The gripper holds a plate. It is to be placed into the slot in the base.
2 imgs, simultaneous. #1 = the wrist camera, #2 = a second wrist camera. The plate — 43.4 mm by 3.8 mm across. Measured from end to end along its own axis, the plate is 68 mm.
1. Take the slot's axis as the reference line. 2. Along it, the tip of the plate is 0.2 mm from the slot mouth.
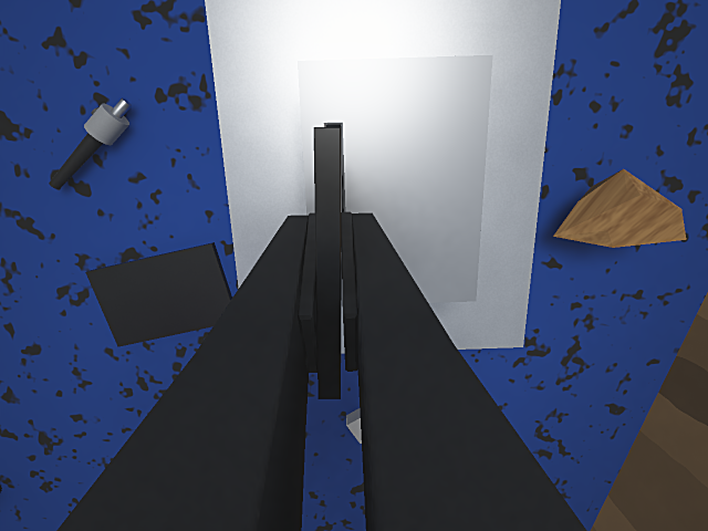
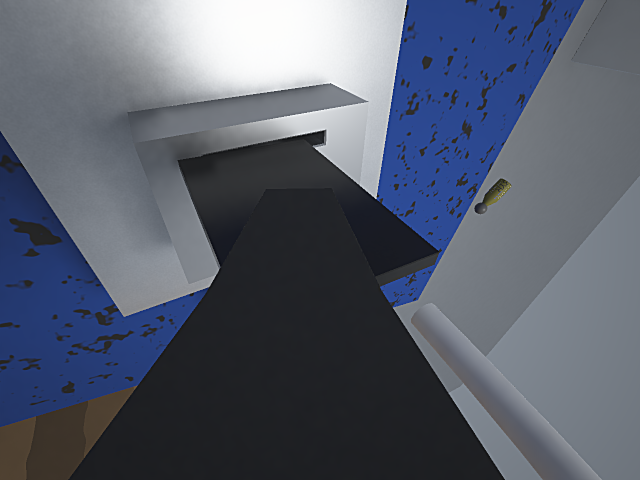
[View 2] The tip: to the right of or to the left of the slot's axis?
left

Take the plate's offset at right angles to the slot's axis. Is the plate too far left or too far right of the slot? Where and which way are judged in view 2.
left

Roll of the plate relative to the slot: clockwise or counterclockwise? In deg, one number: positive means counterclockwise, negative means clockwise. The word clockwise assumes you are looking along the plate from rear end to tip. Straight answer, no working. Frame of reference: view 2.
-2.2

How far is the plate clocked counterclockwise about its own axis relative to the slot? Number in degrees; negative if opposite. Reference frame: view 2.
-2.2

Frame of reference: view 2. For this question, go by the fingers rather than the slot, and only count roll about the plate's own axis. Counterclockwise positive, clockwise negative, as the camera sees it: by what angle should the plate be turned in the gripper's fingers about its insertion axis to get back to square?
2.2°

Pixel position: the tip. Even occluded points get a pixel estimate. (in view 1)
(336, 220)

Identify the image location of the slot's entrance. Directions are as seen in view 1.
(336, 194)

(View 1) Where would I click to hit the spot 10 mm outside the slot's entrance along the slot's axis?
(335, 196)

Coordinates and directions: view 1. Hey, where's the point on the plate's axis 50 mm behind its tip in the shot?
(331, 252)

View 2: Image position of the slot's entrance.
(269, 149)

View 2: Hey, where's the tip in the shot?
(245, 153)

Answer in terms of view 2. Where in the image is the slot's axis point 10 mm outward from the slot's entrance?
(280, 161)

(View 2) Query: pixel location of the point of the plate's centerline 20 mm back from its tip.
(267, 180)

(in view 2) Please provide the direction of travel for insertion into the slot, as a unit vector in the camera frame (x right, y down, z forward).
[-0.46, -0.58, 0.67]

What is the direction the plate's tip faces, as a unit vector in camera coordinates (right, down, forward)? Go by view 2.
[-0.46, -0.58, 0.67]

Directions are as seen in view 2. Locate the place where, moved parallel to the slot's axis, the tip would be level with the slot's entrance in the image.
(245, 153)

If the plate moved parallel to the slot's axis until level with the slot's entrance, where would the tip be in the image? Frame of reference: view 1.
(336, 220)

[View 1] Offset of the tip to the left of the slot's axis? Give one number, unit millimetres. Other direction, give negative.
0
